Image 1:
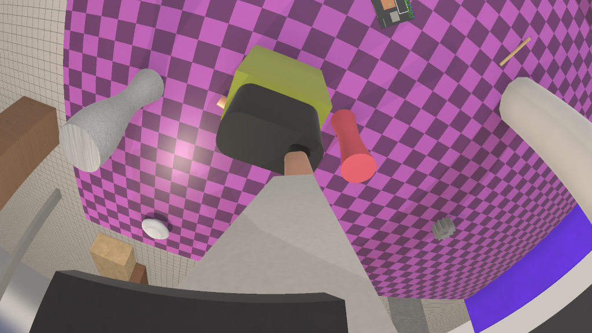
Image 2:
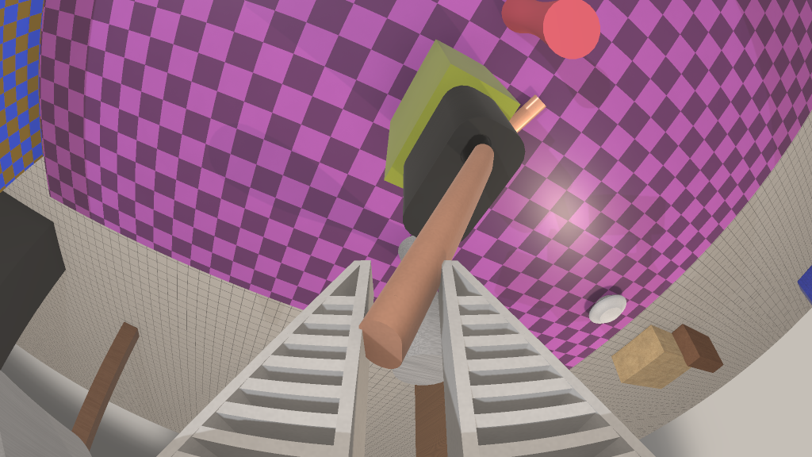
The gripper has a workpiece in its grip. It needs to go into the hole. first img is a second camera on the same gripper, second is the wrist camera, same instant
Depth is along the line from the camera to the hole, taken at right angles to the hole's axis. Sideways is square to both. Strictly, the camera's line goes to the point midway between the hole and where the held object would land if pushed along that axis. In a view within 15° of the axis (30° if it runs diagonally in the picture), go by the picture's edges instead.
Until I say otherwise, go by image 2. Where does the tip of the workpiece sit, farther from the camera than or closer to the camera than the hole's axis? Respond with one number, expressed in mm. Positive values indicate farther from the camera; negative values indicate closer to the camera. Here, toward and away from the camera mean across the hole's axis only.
3.5
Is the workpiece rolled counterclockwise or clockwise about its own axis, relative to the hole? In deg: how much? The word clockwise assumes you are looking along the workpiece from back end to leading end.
27° counterclockwise
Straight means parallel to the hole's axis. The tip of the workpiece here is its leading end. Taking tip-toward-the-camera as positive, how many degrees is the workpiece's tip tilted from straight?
-13 degrees
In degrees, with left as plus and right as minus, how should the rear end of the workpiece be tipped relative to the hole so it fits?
-17°
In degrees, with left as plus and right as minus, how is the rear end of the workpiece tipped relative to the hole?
+17°
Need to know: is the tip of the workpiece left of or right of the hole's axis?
right
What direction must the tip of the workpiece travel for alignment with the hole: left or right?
left
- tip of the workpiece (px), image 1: [295, 158]
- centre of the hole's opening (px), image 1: [300, 151]
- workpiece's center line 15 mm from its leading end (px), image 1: [297, 165]
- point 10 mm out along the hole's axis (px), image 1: [300, 161]
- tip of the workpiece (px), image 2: [482, 160]
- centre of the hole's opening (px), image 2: [475, 150]
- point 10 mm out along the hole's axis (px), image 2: [480, 161]
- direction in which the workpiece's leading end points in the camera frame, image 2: [0.37, -0.51, 0.78]
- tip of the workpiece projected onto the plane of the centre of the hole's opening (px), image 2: [481, 156]
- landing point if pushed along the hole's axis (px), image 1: [295, 155]
